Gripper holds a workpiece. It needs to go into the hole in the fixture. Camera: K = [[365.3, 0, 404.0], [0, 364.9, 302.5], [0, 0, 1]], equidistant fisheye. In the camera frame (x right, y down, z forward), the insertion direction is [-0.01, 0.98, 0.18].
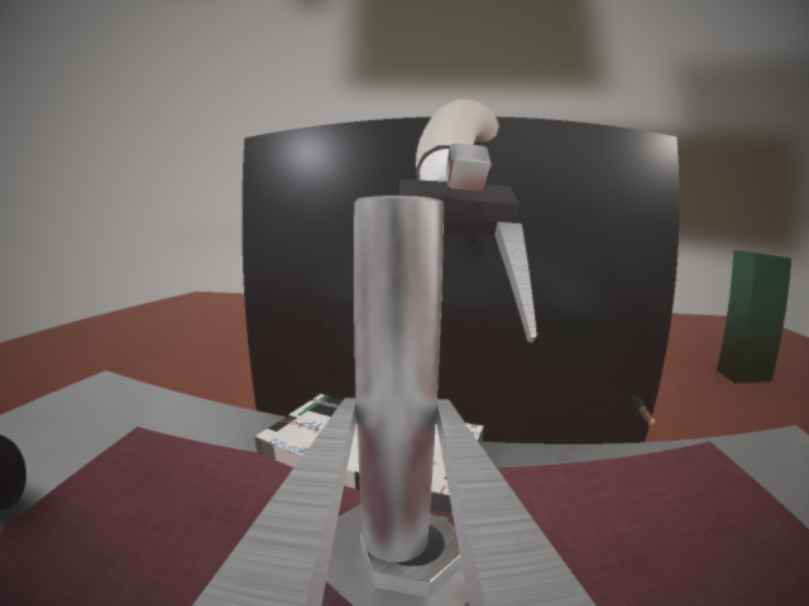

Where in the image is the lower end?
(395, 538)
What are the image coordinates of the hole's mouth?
(411, 542)
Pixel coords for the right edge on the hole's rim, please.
(444, 542)
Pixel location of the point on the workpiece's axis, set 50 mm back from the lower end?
(396, 435)
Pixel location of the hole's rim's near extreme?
(412, 566)
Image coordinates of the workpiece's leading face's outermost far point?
(396, 518)
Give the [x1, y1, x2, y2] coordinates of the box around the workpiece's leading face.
[363, 518, 427, 561]
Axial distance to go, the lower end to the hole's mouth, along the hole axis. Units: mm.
2 mm
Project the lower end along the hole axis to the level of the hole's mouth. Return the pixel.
(395, 541)
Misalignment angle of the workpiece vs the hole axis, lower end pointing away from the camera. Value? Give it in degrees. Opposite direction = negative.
0
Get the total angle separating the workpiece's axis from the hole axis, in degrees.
0 degrees
